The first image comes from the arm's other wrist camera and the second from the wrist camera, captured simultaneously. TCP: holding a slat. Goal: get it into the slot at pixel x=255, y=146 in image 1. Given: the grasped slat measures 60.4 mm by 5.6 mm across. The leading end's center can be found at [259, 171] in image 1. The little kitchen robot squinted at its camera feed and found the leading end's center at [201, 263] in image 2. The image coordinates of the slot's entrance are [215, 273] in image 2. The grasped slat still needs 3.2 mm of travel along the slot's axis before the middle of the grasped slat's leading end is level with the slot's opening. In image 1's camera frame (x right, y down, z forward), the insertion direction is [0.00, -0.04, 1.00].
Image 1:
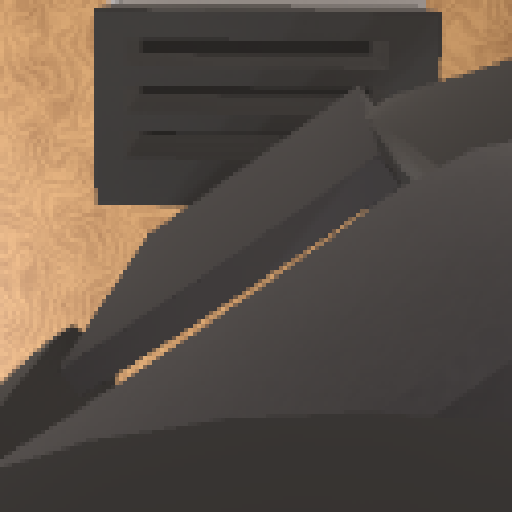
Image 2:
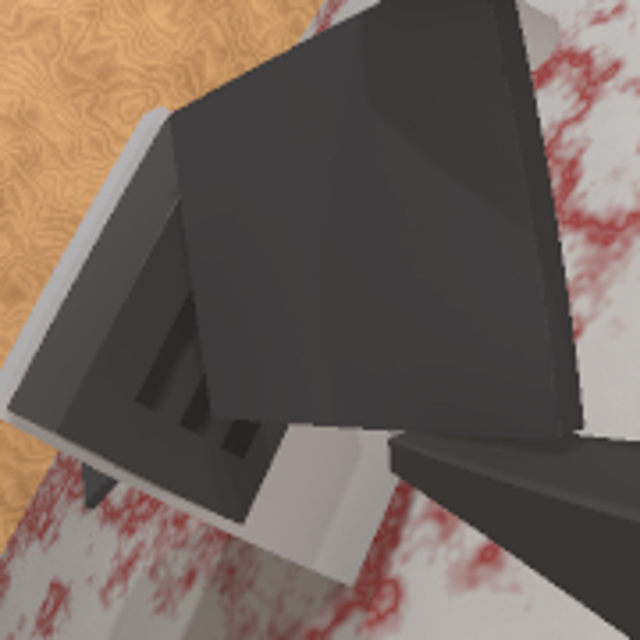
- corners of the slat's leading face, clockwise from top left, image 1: [149, 233], [358, 85], [373, 104], [163, 251]
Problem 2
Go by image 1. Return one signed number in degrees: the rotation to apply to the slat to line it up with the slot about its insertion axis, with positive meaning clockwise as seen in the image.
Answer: 37
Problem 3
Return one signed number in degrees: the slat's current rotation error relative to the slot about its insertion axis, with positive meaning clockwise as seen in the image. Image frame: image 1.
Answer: -37
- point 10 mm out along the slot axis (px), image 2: [239, 271]
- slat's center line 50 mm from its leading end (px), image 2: [366, 226]
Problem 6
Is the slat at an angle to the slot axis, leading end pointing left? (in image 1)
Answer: no
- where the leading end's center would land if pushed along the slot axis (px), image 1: [258, 168]
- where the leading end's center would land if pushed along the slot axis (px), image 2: [193, 264]
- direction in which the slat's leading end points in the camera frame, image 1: [0.08, -0.04, 1.00]
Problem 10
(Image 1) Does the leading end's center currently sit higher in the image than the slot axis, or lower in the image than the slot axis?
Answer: lower
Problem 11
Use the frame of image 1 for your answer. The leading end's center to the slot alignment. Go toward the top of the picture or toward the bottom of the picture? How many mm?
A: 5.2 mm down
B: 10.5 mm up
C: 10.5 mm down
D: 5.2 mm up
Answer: D
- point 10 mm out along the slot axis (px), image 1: [255, 154]
